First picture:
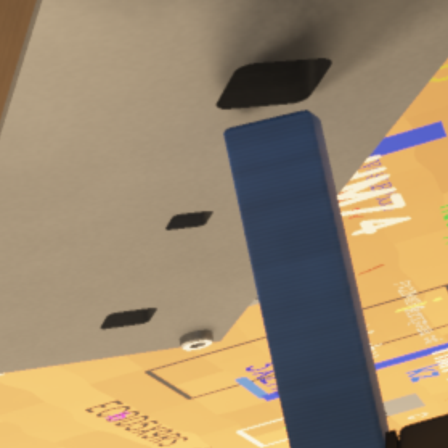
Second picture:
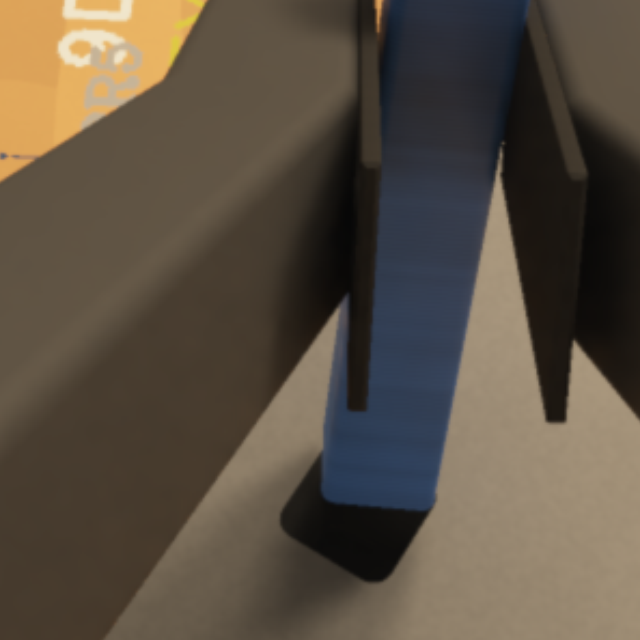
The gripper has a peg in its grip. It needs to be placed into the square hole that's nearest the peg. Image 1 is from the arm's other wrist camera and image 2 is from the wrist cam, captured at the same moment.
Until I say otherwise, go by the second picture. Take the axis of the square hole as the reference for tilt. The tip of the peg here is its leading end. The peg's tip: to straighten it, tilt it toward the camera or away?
Away, by 15°.

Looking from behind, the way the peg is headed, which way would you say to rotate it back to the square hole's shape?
Clockwise.

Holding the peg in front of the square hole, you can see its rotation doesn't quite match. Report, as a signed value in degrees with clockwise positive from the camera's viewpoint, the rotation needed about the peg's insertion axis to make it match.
+29 degrees

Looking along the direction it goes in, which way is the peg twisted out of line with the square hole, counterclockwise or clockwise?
It's twisted 29° counterclockwise out of line.

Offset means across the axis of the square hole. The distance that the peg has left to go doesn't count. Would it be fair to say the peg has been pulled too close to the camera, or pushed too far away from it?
pushed

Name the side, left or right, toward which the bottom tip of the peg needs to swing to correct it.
right

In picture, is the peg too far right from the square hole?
Yes

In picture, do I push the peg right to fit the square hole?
No

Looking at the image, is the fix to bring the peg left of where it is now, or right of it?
The fix is to bring it left.
